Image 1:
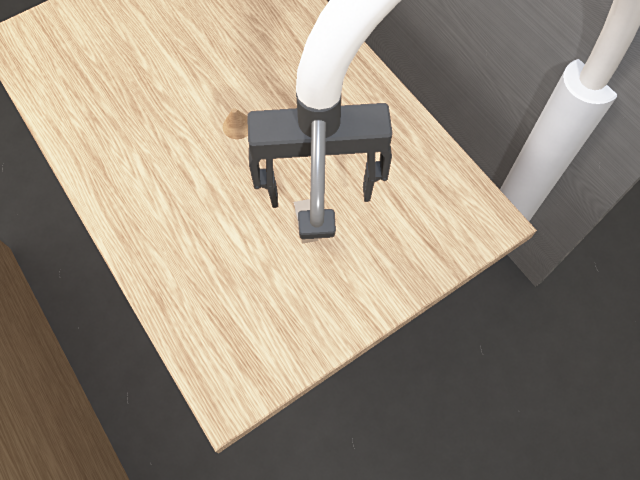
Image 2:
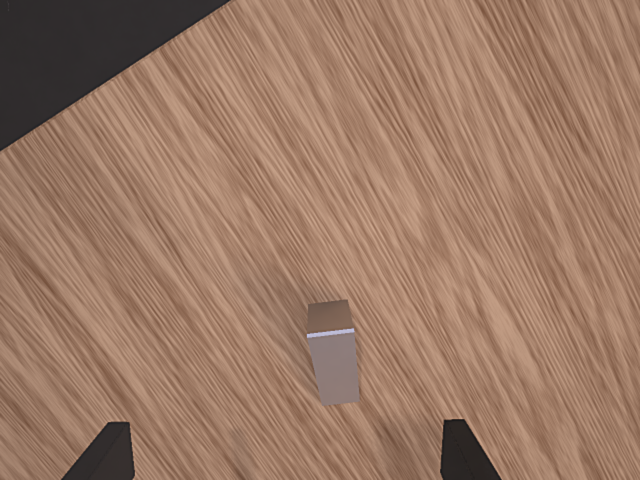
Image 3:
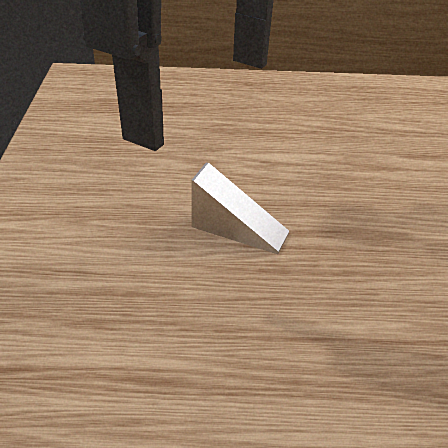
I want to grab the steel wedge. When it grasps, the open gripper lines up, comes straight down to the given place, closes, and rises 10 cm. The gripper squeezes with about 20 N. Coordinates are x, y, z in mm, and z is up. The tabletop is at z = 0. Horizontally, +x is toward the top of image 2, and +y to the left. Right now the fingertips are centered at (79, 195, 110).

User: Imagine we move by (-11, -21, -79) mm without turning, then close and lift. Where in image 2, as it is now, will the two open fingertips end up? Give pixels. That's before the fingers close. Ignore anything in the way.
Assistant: (235, 365) and (436, 364)

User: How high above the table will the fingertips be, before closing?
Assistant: 31 mm

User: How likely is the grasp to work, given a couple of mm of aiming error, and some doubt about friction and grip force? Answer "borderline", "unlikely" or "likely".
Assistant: borderline
